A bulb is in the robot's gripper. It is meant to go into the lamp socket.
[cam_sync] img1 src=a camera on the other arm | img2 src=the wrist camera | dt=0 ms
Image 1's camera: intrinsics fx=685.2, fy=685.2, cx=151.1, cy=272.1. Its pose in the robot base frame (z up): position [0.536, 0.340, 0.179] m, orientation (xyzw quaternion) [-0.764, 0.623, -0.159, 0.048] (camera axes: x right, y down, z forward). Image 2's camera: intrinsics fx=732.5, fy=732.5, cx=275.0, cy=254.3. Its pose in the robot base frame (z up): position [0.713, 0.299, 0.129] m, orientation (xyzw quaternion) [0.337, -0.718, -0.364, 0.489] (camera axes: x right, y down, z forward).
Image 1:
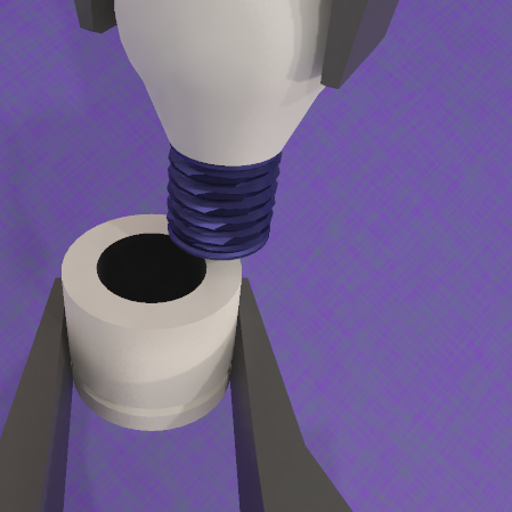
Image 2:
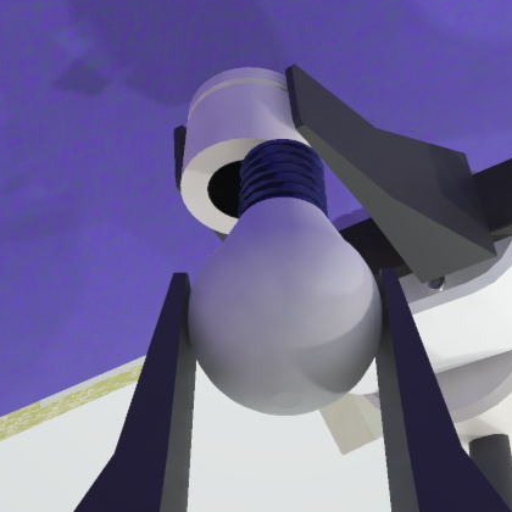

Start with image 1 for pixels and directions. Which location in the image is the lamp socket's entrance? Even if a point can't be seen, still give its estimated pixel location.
[151, 266]
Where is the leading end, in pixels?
[217, 231]
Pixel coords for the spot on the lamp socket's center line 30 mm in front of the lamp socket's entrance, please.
[151, 91]
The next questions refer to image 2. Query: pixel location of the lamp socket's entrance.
[249, 191]
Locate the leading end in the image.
[282, 169]
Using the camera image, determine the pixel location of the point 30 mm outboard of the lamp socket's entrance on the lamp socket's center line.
[247, 304]
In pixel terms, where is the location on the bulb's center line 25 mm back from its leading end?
[283, 264]
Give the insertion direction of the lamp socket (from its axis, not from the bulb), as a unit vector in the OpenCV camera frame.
[-0.01, -0.75, 0.66]
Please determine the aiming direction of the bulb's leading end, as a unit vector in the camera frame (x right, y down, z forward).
[-0.01, -0.74, 0.68]
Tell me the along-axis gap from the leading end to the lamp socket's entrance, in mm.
3.7
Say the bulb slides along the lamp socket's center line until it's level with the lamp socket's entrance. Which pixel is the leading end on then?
[281, 157]
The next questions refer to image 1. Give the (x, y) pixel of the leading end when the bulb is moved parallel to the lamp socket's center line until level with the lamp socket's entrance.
[216, 249]
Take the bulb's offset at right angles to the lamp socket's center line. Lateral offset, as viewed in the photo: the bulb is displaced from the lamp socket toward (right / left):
Right
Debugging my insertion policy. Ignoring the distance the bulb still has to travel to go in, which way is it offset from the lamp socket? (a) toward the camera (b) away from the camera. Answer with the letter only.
b
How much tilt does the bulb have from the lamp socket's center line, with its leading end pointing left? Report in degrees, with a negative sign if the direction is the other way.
+1
